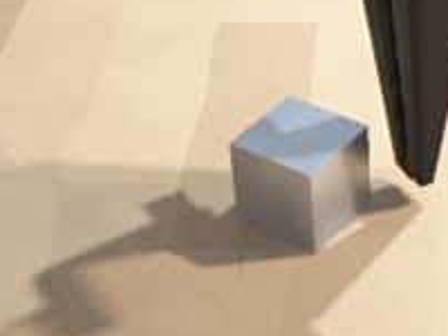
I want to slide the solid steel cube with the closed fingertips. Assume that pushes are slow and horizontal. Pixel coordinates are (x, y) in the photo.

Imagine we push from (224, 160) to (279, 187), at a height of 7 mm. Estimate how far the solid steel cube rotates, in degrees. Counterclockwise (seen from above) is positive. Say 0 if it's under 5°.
0
